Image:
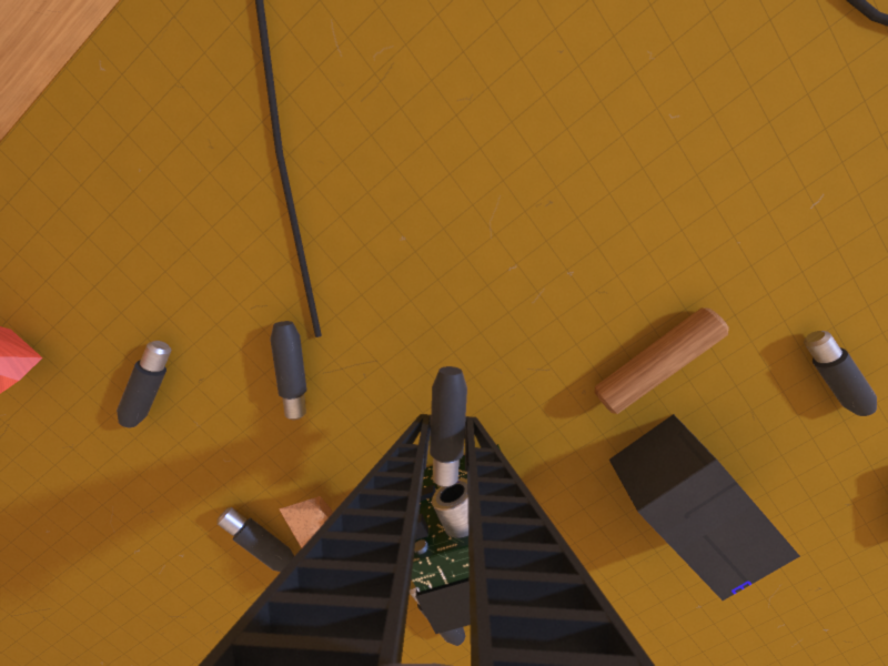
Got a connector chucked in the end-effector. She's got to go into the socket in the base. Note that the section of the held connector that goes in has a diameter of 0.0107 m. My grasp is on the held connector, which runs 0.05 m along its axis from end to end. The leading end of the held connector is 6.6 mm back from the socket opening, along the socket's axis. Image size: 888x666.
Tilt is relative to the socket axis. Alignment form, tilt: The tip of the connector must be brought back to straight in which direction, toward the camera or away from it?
The tip must be brought back 7° toward the camera.

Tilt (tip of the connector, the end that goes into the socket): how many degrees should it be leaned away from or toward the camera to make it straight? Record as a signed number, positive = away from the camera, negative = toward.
-7°

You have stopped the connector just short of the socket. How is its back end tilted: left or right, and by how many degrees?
Right, 23°

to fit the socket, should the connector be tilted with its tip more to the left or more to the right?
right
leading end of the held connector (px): (445, 481)
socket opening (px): (452, 493)
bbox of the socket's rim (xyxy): [439, 483, 464, 503]
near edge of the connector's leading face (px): (447, 486)
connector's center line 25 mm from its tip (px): (447, 428)
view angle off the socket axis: 56 degrees
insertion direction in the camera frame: [0.37, 0.89, 0.27]
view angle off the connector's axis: 54 degrees
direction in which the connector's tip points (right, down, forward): [-0.04, 0.95, 0.30]
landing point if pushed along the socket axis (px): (450, 493)
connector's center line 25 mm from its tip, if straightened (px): (422, 432)
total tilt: 24 degrees
